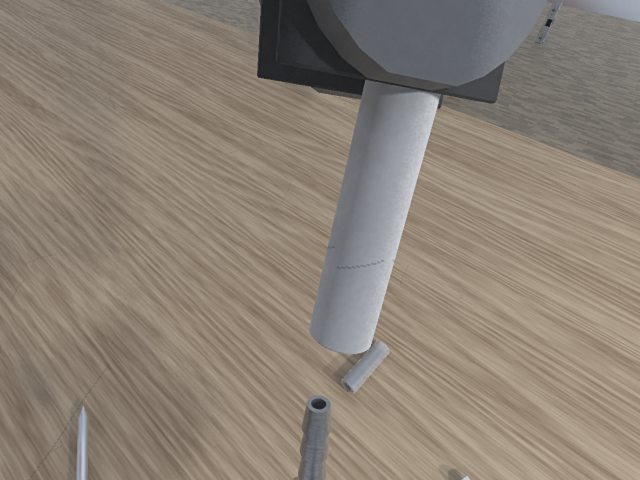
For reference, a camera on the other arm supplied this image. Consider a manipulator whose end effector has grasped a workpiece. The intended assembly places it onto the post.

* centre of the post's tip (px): (318, 403)
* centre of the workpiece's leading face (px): (339, 337)
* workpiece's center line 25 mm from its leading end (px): (397, 106)
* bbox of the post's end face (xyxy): [306, 395, 330, 412]
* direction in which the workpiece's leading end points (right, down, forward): [-0.21, 0.95, 0.24]
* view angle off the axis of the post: 49°

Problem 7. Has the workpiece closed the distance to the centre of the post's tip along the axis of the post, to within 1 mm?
no
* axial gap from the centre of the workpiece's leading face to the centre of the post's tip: 12.6 mm
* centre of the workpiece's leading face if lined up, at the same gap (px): (326, 318)
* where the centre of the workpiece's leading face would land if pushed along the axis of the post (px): (329, 428)

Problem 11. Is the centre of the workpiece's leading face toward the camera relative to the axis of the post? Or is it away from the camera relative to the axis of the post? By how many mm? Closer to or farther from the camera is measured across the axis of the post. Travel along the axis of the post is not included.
toward, 3.9 mm

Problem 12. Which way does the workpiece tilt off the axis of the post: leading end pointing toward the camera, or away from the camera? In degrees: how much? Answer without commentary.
toward, 2°

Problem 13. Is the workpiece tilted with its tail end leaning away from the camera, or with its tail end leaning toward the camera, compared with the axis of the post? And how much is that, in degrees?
away, 2°

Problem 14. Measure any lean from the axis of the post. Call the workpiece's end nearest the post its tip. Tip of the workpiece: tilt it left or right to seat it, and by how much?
Right by 7°

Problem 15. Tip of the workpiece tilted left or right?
Left
